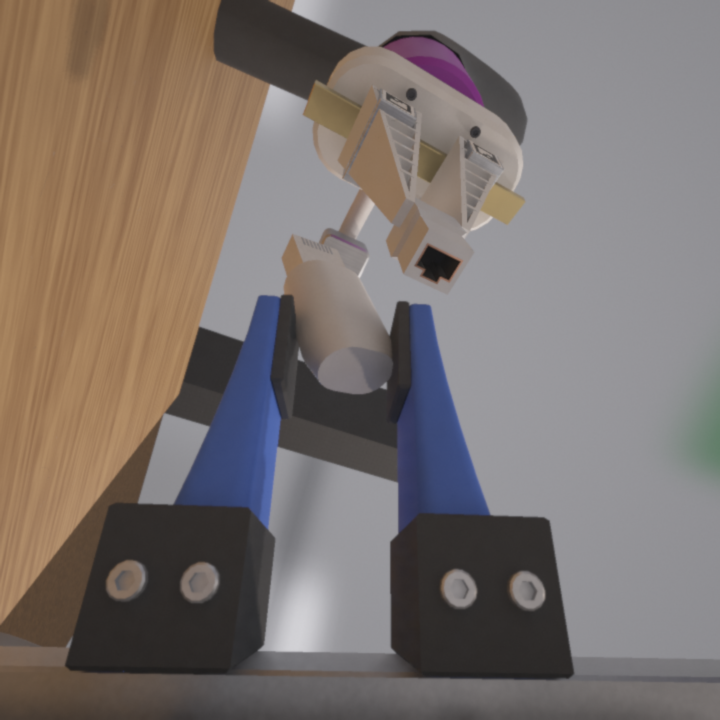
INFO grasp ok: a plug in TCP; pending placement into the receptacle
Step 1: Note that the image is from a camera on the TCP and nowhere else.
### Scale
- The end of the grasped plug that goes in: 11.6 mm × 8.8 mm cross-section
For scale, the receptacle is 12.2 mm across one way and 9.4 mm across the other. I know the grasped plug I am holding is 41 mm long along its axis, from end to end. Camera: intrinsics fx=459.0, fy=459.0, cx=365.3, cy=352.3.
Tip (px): x=309, y=253
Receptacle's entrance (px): x=438, y=263
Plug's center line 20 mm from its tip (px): x=328, y=301
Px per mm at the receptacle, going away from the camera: 3.0
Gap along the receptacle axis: 31.3 mm
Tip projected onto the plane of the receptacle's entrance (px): x=314, y=217
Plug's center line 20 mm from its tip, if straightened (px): x=304, y=286
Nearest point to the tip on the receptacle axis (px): x=462, y=306

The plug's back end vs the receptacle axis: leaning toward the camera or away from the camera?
Away

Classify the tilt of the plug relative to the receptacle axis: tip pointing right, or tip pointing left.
Left

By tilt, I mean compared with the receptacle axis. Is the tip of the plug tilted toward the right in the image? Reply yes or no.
no

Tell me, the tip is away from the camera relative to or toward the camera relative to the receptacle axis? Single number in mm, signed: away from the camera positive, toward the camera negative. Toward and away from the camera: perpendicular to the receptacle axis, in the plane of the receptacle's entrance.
-24.6
